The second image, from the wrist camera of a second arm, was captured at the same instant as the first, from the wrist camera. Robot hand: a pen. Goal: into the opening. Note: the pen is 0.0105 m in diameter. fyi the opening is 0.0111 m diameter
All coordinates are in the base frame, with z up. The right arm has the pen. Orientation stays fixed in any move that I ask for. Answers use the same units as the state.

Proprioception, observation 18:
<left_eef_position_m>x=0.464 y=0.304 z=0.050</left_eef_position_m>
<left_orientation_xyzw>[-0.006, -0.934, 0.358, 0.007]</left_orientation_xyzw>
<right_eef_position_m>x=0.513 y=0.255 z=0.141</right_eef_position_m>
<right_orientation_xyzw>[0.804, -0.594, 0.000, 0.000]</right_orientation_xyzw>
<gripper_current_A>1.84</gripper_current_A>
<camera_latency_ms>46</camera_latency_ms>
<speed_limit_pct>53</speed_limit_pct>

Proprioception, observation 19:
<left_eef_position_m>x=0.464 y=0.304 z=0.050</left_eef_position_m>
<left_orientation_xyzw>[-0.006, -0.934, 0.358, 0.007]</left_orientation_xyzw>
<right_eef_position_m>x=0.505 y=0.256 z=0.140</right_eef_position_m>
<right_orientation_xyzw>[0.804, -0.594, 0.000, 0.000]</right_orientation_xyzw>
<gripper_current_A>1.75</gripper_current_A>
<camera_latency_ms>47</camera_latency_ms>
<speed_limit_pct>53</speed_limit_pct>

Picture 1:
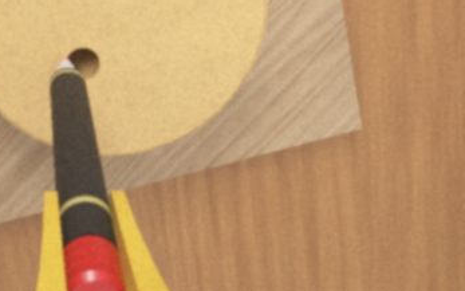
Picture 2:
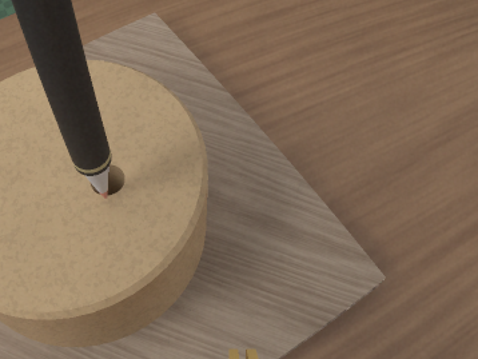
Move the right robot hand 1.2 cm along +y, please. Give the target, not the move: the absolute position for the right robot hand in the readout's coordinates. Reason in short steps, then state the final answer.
Now at x=0.505 y=0.256 z=0.140
Move by x=0.000 y=0.012 z=0.000
x: 0.505 + 0.000 = 0.505
y: 0.256 + 0.012 = 0.268
z: 0.140 + 0.000 = 0.140
Answer: x=0.505 y=0.268 z=0.140
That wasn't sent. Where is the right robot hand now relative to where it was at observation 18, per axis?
x=-0.008 y=0.001 z=-0.001
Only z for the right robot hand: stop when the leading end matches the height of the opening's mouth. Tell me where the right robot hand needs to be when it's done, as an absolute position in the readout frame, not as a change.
x=0.505 y=0.256 z=0.140
